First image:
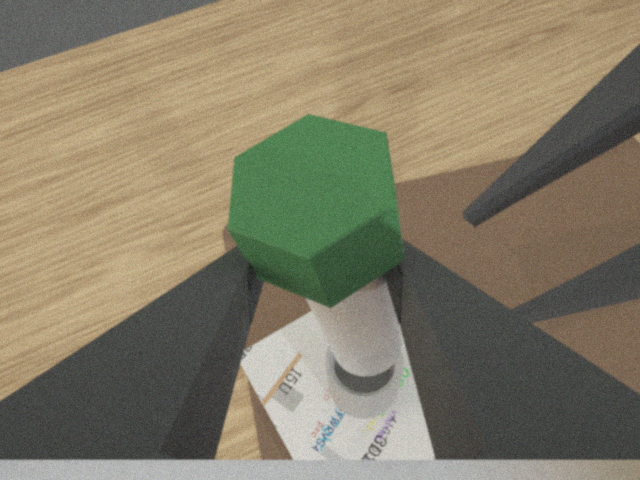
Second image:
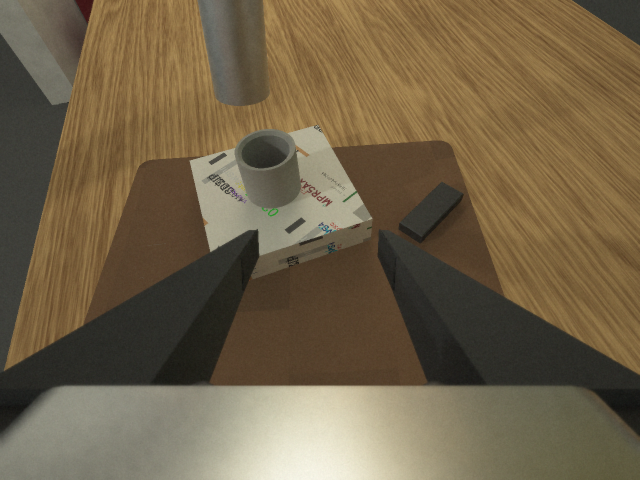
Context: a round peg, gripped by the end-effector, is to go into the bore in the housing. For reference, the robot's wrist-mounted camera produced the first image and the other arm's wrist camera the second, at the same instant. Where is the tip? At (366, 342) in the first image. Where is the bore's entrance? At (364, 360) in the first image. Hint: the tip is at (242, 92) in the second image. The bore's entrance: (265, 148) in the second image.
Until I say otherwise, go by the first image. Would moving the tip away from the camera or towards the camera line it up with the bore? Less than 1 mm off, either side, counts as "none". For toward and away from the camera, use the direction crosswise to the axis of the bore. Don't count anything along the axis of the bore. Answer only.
away
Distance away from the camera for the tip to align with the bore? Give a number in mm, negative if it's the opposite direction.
5.2
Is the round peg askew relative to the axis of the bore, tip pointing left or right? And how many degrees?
right, 9 degrees
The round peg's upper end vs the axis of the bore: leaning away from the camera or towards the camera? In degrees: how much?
away, 2 degrees
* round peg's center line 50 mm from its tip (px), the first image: (344, 279)
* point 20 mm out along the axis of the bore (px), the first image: (365, 344)
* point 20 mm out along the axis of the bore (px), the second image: (258, 120)
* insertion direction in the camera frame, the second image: [0.06, 0.59, 0.80]
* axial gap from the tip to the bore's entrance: 36.1 mm
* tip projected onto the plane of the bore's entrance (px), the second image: (256, 148)
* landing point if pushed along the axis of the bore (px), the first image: (365, 372)
